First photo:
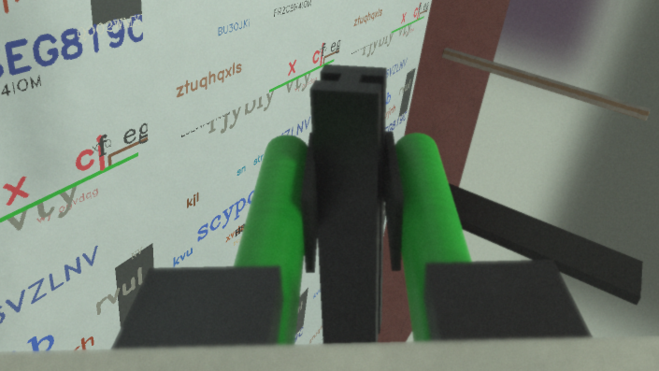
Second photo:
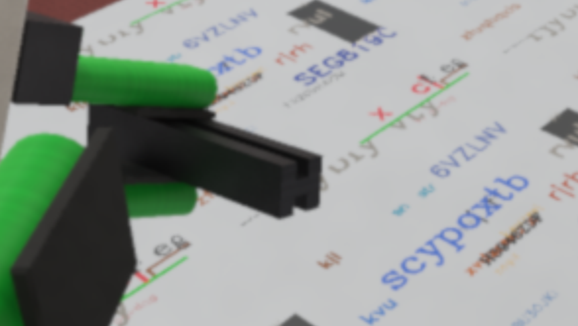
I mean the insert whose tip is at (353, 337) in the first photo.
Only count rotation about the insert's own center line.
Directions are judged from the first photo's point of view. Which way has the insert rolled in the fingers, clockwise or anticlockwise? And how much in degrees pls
10 deg clockwise
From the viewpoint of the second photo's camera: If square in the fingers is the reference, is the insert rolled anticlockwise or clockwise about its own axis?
anticlockwise
